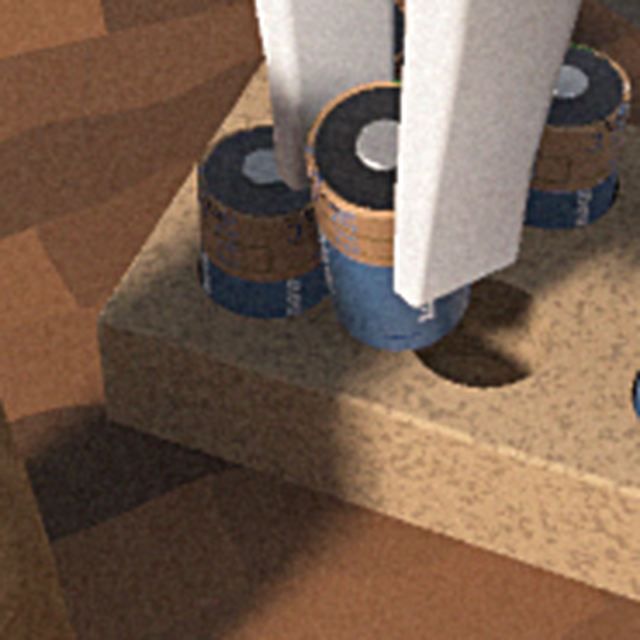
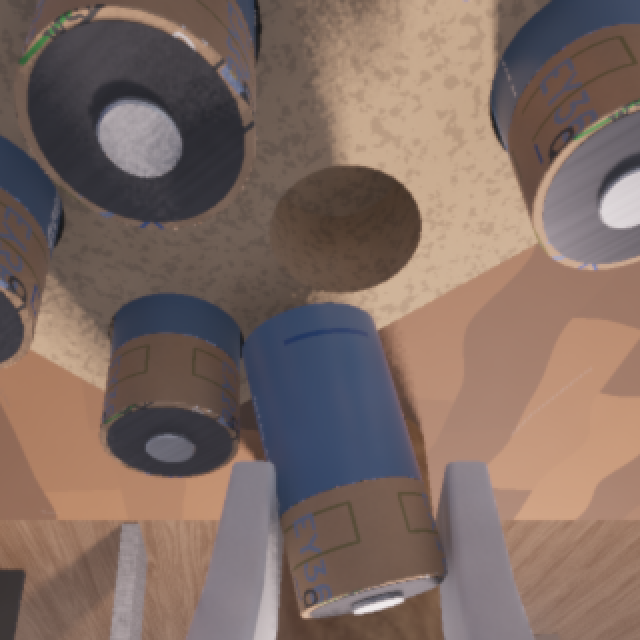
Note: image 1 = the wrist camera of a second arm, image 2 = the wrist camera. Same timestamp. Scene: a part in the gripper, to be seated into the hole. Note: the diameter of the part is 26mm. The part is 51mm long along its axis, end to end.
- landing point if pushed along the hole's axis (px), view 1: (396, 333)
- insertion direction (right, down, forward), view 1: [0.02, 0.67, 0.74]
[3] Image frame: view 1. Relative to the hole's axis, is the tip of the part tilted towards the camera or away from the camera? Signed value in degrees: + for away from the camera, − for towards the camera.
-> 15
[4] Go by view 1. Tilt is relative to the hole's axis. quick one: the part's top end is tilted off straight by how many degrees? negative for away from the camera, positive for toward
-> +15°
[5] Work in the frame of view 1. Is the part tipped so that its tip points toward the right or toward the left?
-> Its tip points toward the right.
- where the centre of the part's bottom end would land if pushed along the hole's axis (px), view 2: (306, 294)
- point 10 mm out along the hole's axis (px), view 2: (350, 273)
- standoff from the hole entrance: 12.8 mm
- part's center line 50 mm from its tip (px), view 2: (376, 598)
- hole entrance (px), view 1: (480, 331)
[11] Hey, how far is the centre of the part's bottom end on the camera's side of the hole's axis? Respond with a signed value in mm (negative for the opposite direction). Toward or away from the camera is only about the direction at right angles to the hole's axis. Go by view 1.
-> 2.3
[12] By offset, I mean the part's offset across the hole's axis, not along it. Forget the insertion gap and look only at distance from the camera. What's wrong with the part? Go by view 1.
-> Too close to the camera.
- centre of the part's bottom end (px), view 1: (399, 288)
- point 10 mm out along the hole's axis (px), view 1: (484, 296)
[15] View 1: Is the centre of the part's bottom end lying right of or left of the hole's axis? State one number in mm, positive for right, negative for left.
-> -15.7
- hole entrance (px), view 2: (346, 235)
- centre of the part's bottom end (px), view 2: (309, 342)
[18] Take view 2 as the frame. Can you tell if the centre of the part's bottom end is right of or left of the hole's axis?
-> left
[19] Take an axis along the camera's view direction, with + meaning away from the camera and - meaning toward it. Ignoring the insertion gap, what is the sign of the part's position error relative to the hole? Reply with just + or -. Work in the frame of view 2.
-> +
